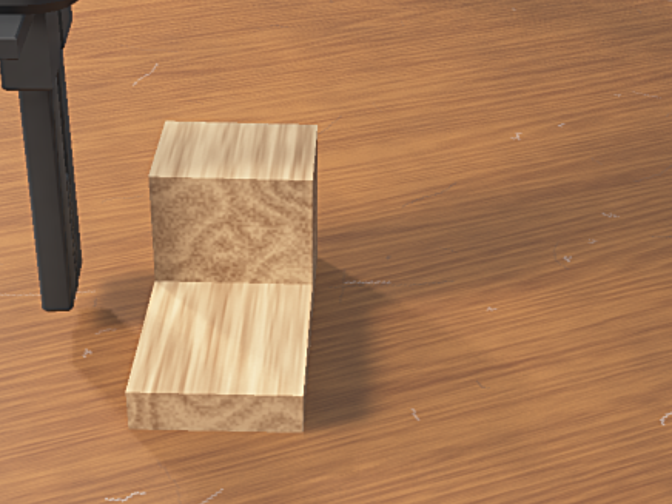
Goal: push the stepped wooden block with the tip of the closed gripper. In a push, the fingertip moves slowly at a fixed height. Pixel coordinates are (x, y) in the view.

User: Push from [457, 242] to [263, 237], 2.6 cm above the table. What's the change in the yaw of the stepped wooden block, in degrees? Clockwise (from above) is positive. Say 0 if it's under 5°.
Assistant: 0
